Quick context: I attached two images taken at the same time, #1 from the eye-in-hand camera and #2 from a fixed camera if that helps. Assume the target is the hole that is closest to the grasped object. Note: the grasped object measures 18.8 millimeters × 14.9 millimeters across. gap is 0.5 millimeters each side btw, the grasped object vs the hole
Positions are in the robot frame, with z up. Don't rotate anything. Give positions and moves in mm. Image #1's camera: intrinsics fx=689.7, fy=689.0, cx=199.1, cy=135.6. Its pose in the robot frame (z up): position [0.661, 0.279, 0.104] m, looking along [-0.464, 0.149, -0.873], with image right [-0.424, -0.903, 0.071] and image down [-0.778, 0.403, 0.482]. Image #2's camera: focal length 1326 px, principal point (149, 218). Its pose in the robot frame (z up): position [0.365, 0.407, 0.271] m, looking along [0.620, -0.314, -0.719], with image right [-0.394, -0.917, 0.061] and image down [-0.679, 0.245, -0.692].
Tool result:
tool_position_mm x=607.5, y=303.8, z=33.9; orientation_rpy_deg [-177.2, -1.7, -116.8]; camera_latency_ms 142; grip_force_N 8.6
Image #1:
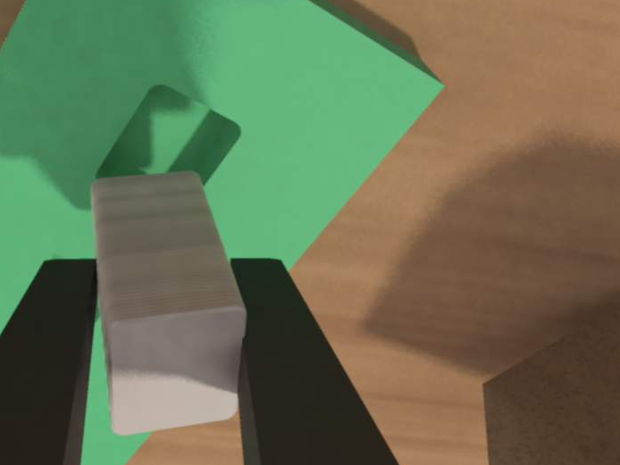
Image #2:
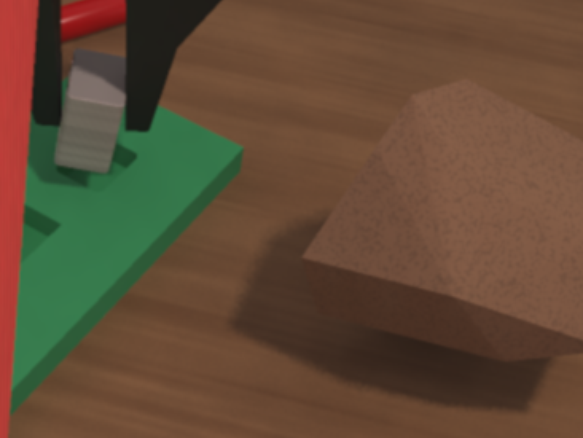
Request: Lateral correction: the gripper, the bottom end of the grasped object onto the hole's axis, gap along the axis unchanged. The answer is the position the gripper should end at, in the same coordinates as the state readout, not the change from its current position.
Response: x=610.7, y=298.4, z=33.9
